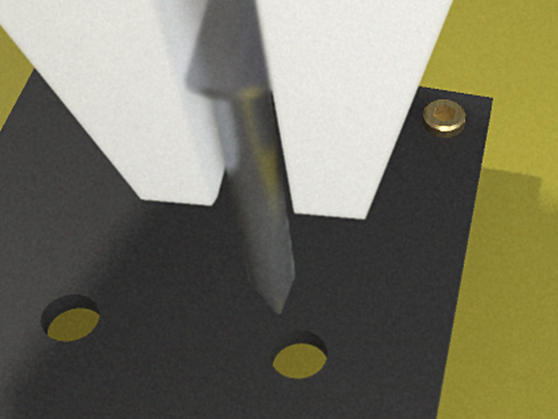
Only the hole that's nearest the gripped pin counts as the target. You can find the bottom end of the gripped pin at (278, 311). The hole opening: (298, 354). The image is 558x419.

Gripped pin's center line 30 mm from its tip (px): (242, 103)
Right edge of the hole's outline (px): (326, 350)
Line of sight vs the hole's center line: 31 deg
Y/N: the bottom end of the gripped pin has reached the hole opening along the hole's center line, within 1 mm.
No
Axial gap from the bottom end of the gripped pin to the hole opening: 5 mm
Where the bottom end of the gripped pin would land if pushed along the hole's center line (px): (282, 340)
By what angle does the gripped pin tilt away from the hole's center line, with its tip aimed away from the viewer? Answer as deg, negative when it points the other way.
1
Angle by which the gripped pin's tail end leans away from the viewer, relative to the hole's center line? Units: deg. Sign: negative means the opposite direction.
-1
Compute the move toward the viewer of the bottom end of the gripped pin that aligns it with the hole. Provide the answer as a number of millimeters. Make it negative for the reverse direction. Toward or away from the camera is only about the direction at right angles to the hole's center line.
2
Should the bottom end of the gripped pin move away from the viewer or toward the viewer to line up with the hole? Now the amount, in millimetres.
Toward, 2 mm
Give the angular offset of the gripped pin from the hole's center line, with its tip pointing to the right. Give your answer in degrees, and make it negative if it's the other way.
1
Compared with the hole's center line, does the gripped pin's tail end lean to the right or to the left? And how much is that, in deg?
Left, 1 deg
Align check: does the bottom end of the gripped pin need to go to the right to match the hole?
Yes
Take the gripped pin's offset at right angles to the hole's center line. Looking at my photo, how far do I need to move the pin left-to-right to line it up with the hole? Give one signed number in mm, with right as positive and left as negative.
+2 mm
